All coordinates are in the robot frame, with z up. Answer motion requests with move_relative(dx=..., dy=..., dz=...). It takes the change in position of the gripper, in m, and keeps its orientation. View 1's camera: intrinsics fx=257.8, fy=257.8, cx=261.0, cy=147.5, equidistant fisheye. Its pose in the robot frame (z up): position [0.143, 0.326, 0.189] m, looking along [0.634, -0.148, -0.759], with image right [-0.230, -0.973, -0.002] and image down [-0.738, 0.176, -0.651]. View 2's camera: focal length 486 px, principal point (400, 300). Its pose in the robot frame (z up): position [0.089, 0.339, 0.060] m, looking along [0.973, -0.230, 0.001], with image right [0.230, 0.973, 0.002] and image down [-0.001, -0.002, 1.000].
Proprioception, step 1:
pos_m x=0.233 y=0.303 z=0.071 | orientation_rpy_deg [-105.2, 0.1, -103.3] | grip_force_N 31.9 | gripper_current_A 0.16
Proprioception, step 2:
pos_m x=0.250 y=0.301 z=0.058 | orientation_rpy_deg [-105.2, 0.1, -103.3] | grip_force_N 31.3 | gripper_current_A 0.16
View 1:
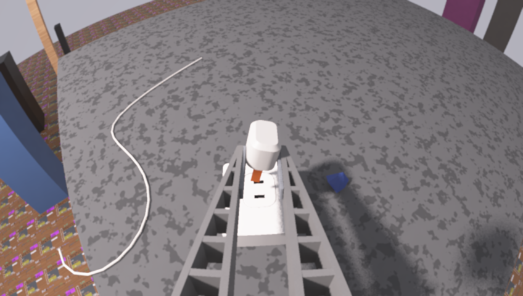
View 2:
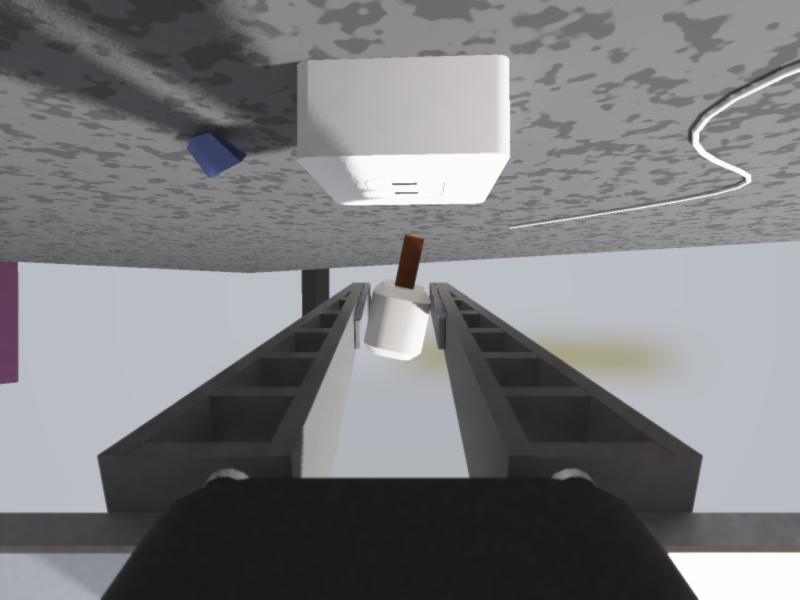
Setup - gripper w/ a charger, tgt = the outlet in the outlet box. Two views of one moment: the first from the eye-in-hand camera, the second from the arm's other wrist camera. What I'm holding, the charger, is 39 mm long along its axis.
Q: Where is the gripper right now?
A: x=0.250 y=0.301 z=0.058

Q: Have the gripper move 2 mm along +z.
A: move_relative(dx=0.000, dy=0.000, dz=0.002)

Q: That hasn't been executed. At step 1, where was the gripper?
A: x=0.233 y=0.303 z=0.071
